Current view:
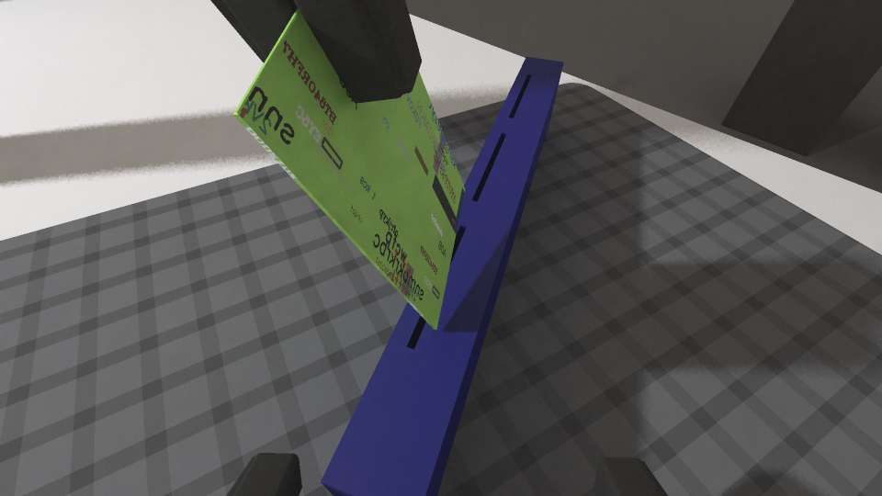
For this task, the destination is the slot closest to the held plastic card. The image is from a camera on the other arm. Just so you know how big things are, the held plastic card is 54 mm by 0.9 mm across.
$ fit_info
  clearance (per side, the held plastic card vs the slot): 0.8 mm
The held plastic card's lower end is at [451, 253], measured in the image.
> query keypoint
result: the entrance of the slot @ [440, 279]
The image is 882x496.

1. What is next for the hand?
Swing the held plastic card's tail end 17.2° right and 11.7° farther from the camera, pivoting on its tip. Roll it 5.9° clockwise, as seen from its tail end. Move the held plastic card 3.4 mm left and 4.9 mm closer to the camera. Then push it straight in.
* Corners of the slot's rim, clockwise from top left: [460, 225], [466, 227], [414, 349], [406, 347]
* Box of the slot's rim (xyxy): [406, 225, 466, 349]
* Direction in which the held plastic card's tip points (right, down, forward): [0.29, 0.50, 0.82]
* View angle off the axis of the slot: 37.8°
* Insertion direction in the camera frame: [-0.01, 0.67, 0.74]
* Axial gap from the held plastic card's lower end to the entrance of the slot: 8.2 mm
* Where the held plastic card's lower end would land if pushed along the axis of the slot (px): [450, 268]
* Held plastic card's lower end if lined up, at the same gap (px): [440, 264]
